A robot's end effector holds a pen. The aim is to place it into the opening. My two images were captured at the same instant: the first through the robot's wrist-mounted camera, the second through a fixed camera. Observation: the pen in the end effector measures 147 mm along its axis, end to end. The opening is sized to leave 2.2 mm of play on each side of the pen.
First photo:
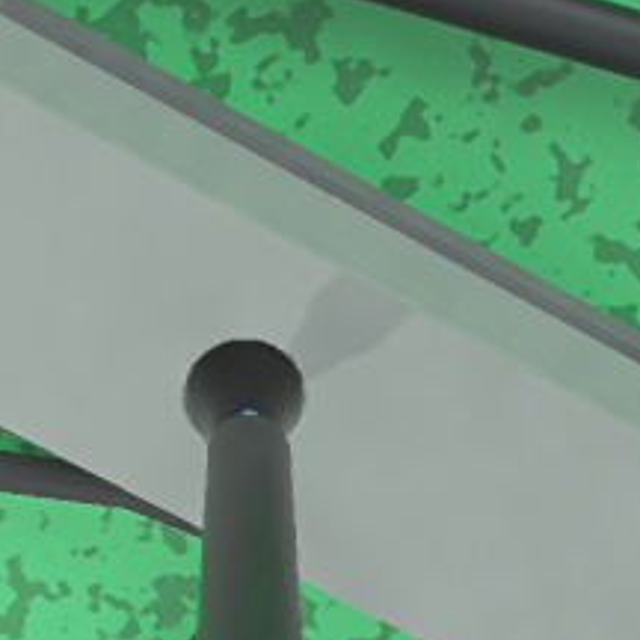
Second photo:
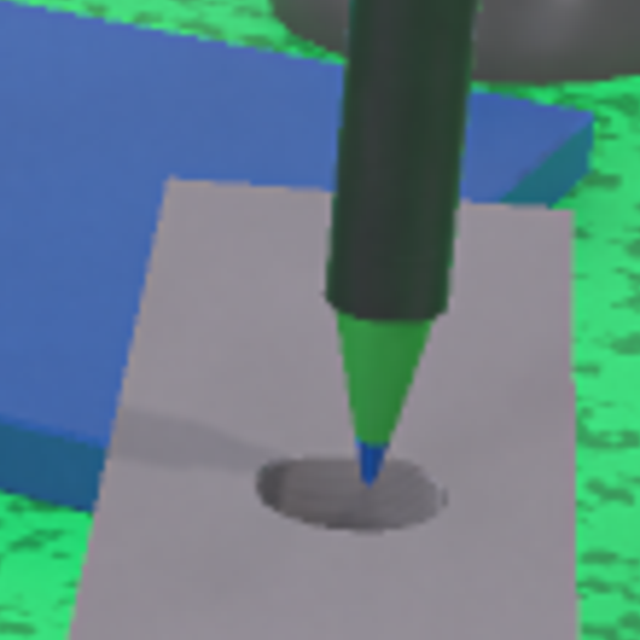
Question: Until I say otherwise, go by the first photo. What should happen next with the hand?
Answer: Shift the pen 1.6 mm closer to the camera. Then guide it straight in.
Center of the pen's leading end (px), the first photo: (249, 412)
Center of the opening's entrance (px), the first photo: (244, 397)
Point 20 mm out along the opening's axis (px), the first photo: (244, 461)
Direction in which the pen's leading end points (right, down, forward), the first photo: [0.01, -0.33, 0.94]
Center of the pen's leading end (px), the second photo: (368, 482)
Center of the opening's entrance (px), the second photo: (350, 489)
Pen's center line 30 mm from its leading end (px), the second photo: (409, 58)
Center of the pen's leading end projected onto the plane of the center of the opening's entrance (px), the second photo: (368, 484)
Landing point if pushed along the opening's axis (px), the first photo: (249, 412)
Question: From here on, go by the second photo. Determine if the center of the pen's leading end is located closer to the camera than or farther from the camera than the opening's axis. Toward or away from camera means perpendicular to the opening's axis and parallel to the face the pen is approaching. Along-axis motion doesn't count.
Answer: Farther
